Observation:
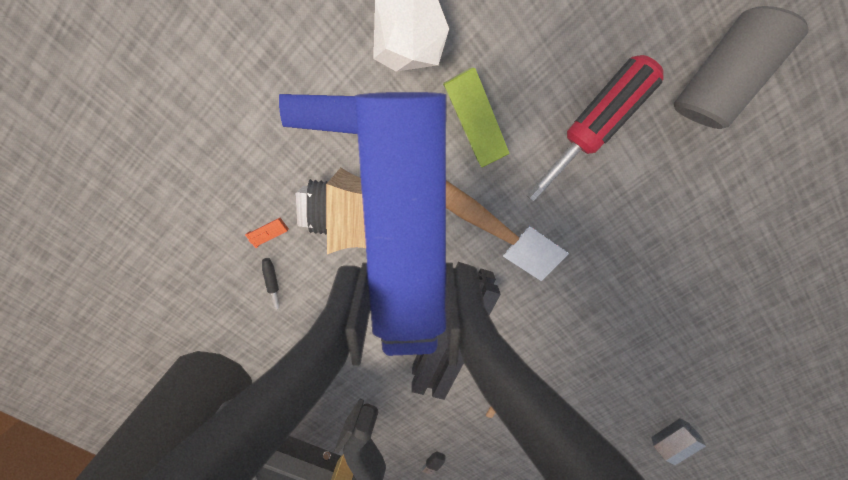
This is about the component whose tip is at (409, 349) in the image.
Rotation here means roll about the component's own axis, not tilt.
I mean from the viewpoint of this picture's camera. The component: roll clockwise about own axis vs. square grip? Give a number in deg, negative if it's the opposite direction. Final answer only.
-3.5
